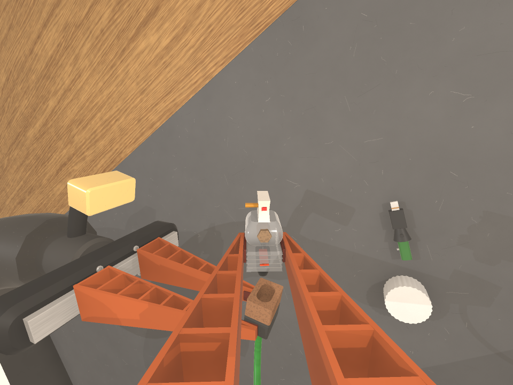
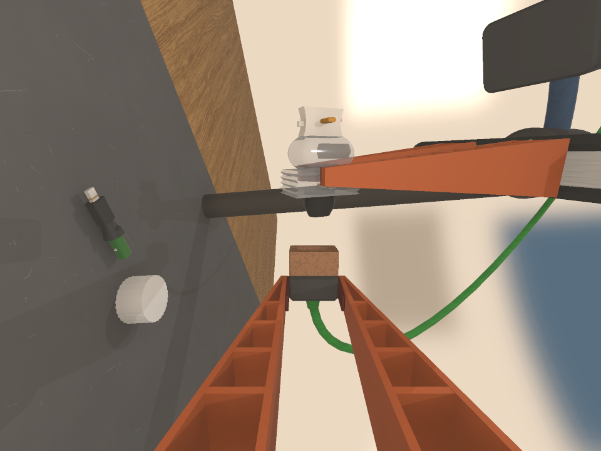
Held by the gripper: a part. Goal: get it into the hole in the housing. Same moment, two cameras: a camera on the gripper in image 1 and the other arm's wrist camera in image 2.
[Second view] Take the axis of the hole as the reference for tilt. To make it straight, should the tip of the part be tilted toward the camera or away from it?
The tip should be tilted 8° toward the camera.

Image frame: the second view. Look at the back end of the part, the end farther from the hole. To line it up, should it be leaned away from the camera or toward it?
Away

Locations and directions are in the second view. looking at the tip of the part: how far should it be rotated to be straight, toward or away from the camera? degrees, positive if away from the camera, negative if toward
-8°

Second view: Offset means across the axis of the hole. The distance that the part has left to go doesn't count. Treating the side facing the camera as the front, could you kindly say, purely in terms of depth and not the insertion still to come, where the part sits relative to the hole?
In front of it

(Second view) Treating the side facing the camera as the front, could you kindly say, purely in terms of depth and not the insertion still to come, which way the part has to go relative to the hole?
Toward the back

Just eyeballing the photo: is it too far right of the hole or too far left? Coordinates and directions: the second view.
It's too far right.

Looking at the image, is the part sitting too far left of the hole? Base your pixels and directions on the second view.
No
